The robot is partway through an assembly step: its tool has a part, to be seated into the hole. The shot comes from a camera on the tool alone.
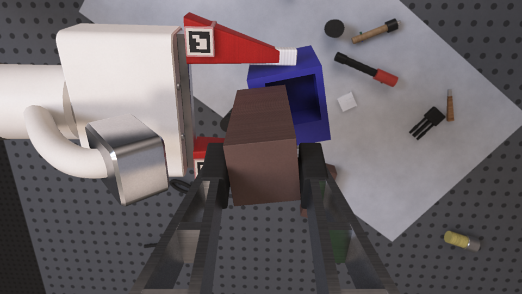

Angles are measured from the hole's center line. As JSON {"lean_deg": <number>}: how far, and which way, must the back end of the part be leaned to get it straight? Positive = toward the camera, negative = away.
{"lean_deg": -3}
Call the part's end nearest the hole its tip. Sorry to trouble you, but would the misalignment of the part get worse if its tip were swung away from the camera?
Yes
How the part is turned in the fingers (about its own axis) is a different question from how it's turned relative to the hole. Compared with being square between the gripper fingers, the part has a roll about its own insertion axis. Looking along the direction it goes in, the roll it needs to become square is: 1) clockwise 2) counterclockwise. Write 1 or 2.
1
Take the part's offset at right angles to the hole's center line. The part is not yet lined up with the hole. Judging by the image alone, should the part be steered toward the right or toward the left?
Toward the right
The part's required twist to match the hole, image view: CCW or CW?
CCW
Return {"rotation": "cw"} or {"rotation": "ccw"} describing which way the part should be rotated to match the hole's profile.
{"rotation": "ccw"}
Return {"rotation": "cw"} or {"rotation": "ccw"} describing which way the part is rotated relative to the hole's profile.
{"rotation": "cw"}
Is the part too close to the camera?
No.
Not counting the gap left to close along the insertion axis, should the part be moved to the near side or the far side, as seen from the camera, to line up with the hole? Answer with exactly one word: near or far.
near
